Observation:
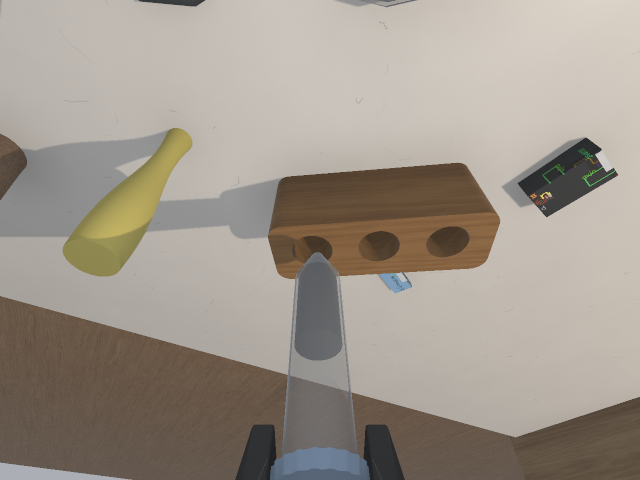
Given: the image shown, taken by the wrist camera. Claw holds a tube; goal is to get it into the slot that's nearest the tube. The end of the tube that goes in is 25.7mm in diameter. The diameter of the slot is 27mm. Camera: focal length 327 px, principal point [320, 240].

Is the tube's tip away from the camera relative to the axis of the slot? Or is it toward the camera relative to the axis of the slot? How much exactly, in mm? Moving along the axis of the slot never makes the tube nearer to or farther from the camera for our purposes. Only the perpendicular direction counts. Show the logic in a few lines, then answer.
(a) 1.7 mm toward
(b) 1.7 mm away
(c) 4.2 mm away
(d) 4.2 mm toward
Leading end at [317, 256], slot at [312, 251]
Gap along the axis ≈ 8.9 mm
Pushed straight in, it lands at [317, 246]
Its miss has a component of 4.6 px toward the camera
Scale that way ≈ 1.1 px/mm
Offset = 4.6 / 1.1 = 4.2 mm
=> d
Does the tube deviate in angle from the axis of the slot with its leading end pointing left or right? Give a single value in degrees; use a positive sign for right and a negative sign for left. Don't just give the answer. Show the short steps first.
Leading end at [317, 256]
50 mm back along its center line: [318, 314]
If it were straight, that would be at [315, 324]
The difference has a component of 1.8 px right
At about 1.96 px/mm, that's 1.8 / 1.96 = 0.9 mm
Its rear end leans asin(0.9 / 50) = 1° that way, so its leading end points left
=> -1
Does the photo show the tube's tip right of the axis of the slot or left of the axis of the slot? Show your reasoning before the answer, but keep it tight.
Leading end at [317, 256], slot at [312, 251]
Gap along the axis ≈ 8.9 mm
Pushed straight in, it lands at [317, 246]
Its miss has a component of 5.2 px right
Scale that way ≈ 1.53 px/mm
Offset = 5.2 / 1.53 = 3.4 mm
=> Right
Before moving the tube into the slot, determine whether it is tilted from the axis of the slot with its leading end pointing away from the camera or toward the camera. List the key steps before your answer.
If it were straight, the tube would be seen about 45° from end-on
It's seen about 36° from end-on
Its rear end leans 45 - 36 = 9° toward the camera, so its leading end points away from the camera
=> Away
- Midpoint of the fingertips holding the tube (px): [319, 440]
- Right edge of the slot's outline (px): [332, 251]
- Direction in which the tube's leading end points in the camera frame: [-0.01, -0.55, 0.84]
